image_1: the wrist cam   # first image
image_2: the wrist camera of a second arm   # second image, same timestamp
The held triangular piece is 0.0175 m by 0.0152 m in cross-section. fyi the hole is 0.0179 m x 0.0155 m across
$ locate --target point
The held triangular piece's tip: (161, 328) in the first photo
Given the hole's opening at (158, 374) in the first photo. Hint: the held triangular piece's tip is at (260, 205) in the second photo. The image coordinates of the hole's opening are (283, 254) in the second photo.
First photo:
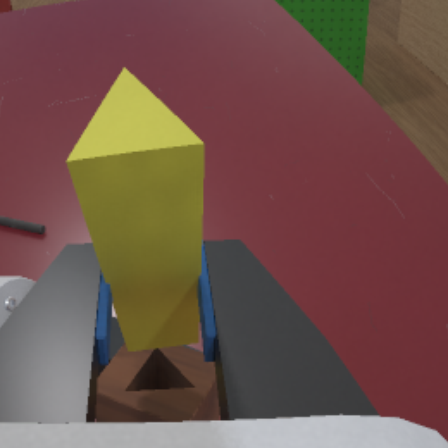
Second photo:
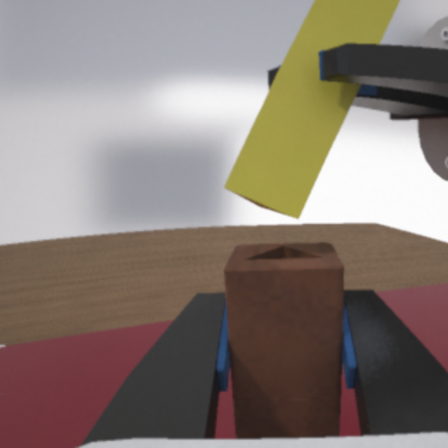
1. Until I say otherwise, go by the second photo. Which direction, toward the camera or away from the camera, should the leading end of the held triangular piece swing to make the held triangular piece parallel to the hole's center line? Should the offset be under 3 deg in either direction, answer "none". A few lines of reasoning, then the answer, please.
If it were straight, the held triangular piece would be seen about 84° from end-on
It's seen about 94° from end-on
Its tail end leans 94 - 84 = 10° away from the camera, so its leading end points toward the camera
So: Away
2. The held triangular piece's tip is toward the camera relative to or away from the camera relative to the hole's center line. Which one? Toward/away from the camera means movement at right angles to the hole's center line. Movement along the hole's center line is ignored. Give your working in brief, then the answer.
The second photo: leading end at (260, 205), hole at (283, 254)
The first photo: leading end at (161, 328), hole at (158, 374)
Let g be the gap along the axis, d the offset away from the second photo's camera, and s the offset to the right in the second photo
s ≈ -4.8 mm
In the second photo it looks 11.0 mm out along the axis: 0.98 g + 0.2 d = 11.0
In the first photo it looks 1.0 mm across the axis (right is positive): 0.89 d - 0.45 s = 1.0
Solving: g = 11.5 mm, d = -1.3 mm
So: Toward
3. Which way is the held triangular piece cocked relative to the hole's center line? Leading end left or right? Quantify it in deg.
Left, 26 deg
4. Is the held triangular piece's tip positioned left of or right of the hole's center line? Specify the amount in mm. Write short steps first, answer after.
Leading end at (260, 205), hole at (283, 254)
Gap along the axis ≈ 11.6 mm
Pushed straight in, it lands at (262, 255)
Its miss has a component of 21.1 px left
Scale that way ≈ 4.38 px/mm
Offset = 21.1 / 4.38 = 4.8 mm
So: Left, 4.8 mm
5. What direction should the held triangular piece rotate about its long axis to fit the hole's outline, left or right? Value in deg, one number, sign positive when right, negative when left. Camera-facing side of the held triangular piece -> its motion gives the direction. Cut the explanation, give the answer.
-2
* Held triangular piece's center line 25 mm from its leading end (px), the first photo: (155, 288)
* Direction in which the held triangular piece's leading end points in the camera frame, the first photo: [0.08, 0.36, 0.93]
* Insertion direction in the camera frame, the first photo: [0.05, 0.75, 0.65]
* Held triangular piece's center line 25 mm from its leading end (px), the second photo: (305, 107)
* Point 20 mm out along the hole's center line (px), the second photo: (281, 166)
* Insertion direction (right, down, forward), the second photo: [0.03, 0.93, 0.37]
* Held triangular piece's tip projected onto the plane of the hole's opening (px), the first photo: (161, 360)
